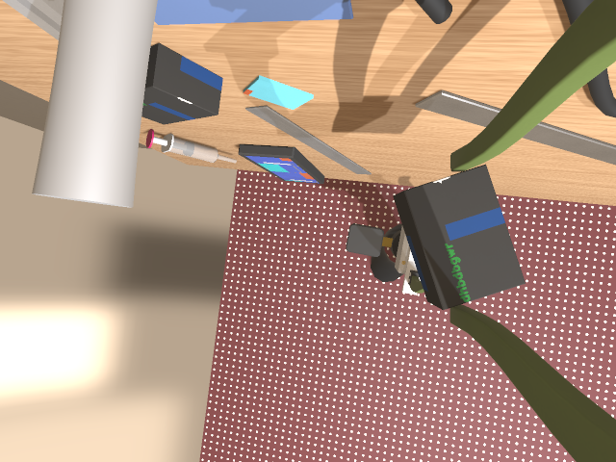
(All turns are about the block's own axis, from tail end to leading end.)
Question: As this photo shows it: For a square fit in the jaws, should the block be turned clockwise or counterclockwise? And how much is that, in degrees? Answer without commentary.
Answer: Clockwise, 18°
